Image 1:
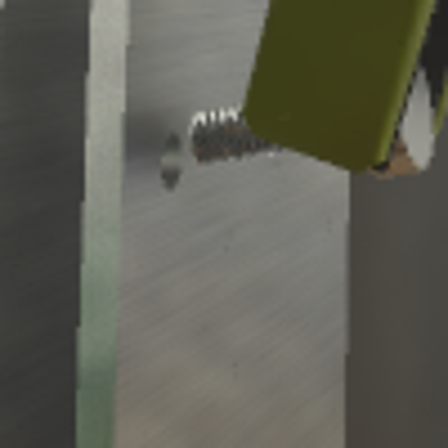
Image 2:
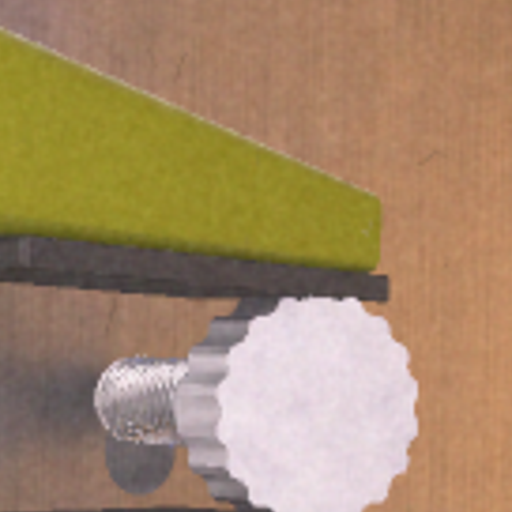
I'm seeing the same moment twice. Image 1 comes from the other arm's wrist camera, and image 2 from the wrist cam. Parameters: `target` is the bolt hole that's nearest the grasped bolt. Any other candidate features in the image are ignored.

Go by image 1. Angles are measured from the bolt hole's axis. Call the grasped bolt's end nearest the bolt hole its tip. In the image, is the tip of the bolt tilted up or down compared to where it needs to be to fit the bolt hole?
down
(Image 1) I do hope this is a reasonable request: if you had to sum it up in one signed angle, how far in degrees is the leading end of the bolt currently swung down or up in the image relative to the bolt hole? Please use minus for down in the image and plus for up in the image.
-10°
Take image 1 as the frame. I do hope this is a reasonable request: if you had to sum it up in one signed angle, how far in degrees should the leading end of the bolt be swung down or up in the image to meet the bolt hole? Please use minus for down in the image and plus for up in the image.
+10°
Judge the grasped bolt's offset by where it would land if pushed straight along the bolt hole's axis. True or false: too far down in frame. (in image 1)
False
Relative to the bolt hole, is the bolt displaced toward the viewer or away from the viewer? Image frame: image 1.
Away from the viewer
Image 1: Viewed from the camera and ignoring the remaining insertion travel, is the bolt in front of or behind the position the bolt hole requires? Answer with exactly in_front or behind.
behind
